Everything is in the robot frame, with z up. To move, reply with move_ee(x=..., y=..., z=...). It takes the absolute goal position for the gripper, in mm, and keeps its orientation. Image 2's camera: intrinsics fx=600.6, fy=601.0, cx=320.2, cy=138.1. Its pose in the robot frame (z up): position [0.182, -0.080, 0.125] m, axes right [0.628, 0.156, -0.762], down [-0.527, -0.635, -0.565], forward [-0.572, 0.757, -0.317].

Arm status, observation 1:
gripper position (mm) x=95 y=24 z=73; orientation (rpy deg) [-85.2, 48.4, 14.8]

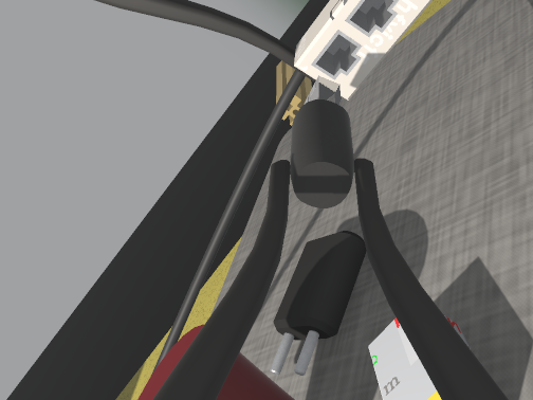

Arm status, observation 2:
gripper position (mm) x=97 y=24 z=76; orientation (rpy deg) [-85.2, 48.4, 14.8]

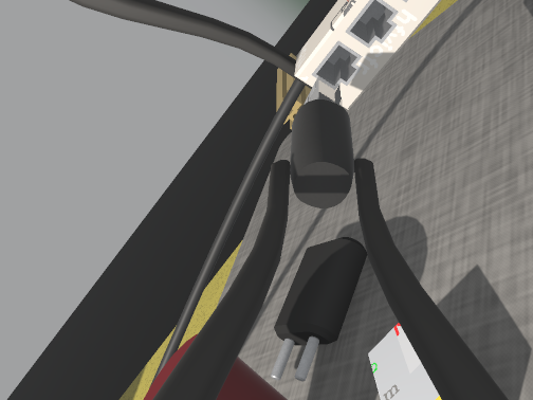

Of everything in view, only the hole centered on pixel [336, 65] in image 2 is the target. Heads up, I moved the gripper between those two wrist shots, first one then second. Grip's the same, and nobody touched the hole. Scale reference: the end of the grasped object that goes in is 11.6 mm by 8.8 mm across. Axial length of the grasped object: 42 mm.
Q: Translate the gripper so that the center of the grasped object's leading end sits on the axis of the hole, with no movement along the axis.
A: move_ee(x=102, y=25, z=74)
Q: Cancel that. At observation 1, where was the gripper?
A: x=95 y=24 z=73
